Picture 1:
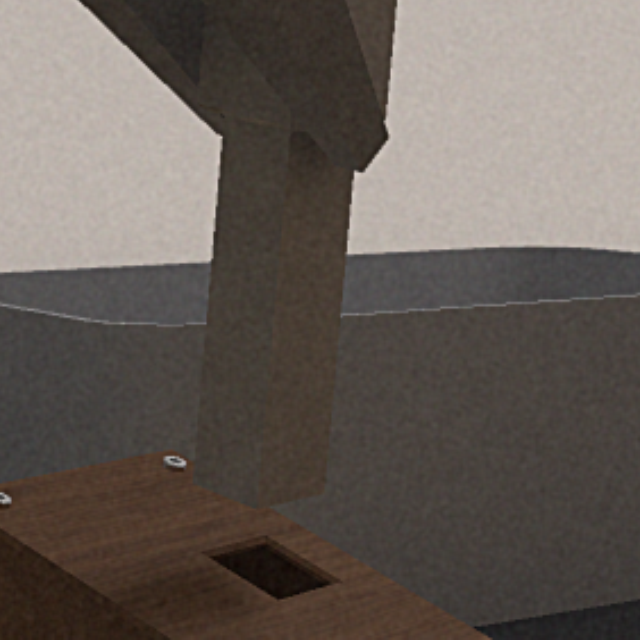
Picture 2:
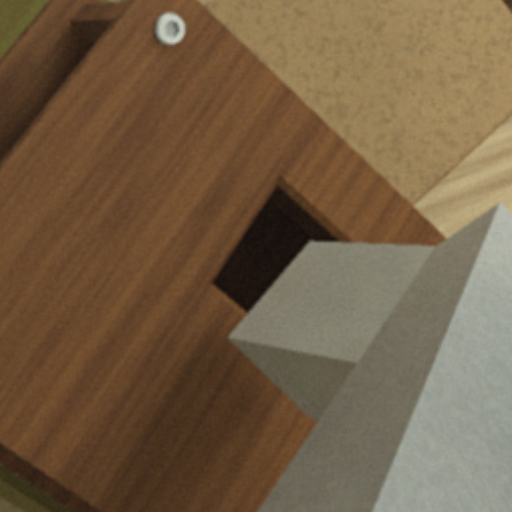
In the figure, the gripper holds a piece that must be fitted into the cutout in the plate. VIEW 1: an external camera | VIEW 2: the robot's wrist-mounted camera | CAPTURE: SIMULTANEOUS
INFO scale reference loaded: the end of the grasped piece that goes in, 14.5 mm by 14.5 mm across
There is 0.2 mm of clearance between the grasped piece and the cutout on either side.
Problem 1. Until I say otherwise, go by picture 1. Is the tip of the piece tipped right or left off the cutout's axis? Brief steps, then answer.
Tip at (258, 488)
50 mm back along its center line: (286, 173)
If it were straight, that would be at (348, 189)
The difference has a component of 64.9 px left
At about 6.6 px/mm, that's 64.9 / 6.6 = 9.8 mm
Its rear end leans asin(9.8 / 50) = 11° that way, so its tip points right
Final answer: right

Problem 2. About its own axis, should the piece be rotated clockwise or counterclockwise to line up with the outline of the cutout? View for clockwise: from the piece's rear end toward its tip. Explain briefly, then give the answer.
Across its tip, its midline runs from (226, 475) to (291, 501)
Matched to the cutout, that would run from (222, 476) to (294, 500)
So it's rolled about 7° clockwise
Final answer: counterclockwise

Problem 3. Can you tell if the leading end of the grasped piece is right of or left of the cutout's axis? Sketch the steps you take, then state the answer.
Tip at (258, 488), cutout at (271, 566)
Gap along the axis ≈ 14.4 mm
Pushed straight in, it lands at (233, 571)
Its miss has a component of 35.4 px left
Scale that way ≈ 6.34 px/mm
Offset = 35.4 / 6.34 = 5.6 mm
Final answer: left

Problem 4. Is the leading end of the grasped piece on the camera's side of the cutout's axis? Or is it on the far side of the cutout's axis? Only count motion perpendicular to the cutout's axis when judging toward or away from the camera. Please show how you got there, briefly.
Picture 1: tip at (258, 488), cutout at (271, 566)
Picture 2: tip at (310, 329), cutout at (286, 266)
Let g be the gap along the axis, d the offset away from picture 1's camera, and s the offset to the right in picture 1
s ≈ -5.6 mm
In picture 1 it looks 10.8 mm out along the axis: 0.92 g + 0.4 d = 10.8
In picture 2 it looks 6.7 mm across the axis (down is positive): -0.99 d - 0.13 s = 6.7
Solving: g = 14.4 mm, d = -6.0 mm
Final answer: camera's side

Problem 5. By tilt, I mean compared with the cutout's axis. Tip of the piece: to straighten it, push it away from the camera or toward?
Away

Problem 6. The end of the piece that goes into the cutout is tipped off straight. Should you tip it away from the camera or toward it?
away
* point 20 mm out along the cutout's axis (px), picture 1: (306, 452)
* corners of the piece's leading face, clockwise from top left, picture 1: (192, 483), (260, 468), (324, 493), (256, 509)
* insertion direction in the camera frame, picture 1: [-0.29, 0.94, 0.19]
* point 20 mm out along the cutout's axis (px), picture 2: (380, 281)
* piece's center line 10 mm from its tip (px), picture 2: (346, 334)
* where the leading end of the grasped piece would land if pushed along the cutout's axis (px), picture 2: (244, 315)
